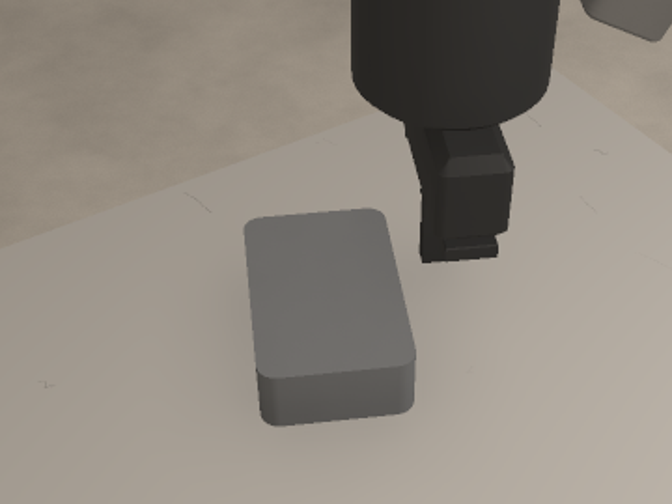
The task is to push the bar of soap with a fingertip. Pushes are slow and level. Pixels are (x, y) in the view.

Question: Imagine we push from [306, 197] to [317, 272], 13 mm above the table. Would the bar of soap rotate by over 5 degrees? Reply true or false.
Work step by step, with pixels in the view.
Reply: In the view, it goes mostly down.
The center of mass is at [325, 311].
The push's line passes through the center of mass.
Pushing down, through the center of mass, slides it with almost no turn.
Answer: false
